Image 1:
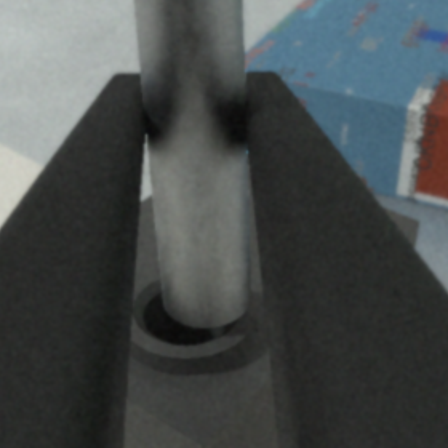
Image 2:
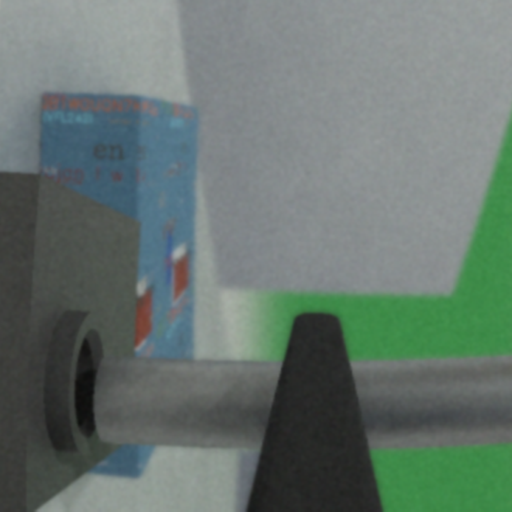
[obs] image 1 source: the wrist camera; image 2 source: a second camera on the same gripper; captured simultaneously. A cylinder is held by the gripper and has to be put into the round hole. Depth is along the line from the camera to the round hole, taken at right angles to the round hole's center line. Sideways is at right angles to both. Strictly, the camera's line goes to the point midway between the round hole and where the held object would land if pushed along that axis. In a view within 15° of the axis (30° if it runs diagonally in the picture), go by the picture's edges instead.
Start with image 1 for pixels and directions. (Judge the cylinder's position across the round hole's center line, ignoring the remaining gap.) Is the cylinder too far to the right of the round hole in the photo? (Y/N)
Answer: Y
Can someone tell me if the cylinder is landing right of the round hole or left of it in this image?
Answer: It's landing right of it.
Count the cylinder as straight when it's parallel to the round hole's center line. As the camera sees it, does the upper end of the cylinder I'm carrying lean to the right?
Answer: No
